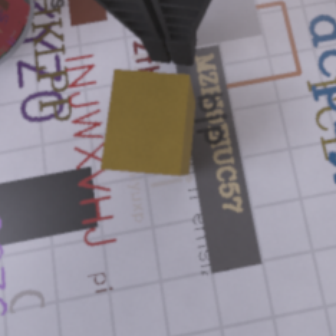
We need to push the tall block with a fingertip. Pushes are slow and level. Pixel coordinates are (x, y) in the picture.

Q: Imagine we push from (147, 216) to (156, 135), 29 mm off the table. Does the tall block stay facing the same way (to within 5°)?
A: Yes
